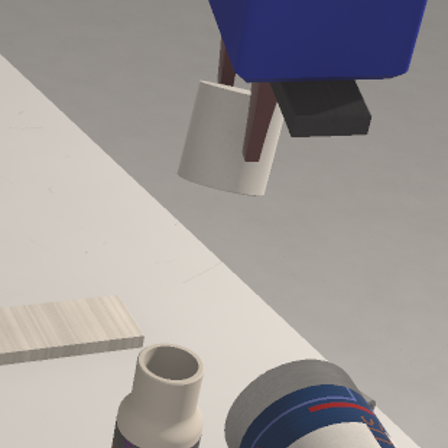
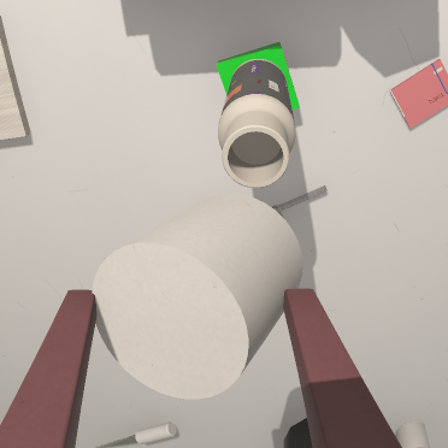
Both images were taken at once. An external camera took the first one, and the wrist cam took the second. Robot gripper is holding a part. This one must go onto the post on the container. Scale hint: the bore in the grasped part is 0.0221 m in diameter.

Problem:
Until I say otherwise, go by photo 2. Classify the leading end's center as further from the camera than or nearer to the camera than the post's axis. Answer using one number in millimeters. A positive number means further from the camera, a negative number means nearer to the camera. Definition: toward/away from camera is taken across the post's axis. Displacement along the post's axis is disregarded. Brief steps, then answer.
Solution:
Photo 2: leading end at (237, 258), post at (255, 157)
Photo 1: leading end at (220, 184), post at (171, 362)
Let g be the gap along the axis, d the offset away from photo 2's camera, and s the offset to the right in photo 2
s ≈ -2.4 mm
In photo 2 it looks 19.0 mm out along the axis: 0.38 g + 0.92 d + 0.02 s = 19.0
In photo 1 it looks 52.5 mm out along the axis: 0.81 g - 0.18 d - 0.56 s = 52.5
Solving: g = 62.1 mm, d = -4.9 mm
Final answer: -4.9
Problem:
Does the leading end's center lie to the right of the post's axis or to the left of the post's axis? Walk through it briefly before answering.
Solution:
Leading end at (237, 258), post at (255, 157)
Gap along the axis ≈ 62.3 mm
Pushed straight on, it lands at (248, 141)
Its miss has a component of 7.7 px to the left
Scale that way ≈ 3.26 px/mm
Offset = 7.7 / 3.26 = 2.4 mm
Final answer: Left
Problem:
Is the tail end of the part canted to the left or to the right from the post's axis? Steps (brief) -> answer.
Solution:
Leading end at (237, 258)
20 mm back along its center line: (187, 305)
If it were straight, that would be at (228, 331)
The difference has a component of 43.6 px to the left
At about 6.59 px/mm, that's 43.6 / 6.59 = 6.6 mm
Its tail end leans asin(6.6 / 20) = 19° that way, so its leading end points to the right
Final answer: Left
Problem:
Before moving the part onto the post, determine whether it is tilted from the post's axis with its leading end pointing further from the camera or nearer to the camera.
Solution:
Further
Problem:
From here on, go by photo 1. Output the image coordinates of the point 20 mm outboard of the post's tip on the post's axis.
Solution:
(181, 310)
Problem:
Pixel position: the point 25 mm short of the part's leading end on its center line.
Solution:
(241, 98)
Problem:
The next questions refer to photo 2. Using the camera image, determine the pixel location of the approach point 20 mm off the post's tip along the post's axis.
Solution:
(254, 186)
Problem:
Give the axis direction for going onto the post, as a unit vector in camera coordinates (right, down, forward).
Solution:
[0.17, -0.32, 0.93]
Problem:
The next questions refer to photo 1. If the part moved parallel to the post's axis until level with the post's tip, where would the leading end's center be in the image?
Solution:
(185, 358)
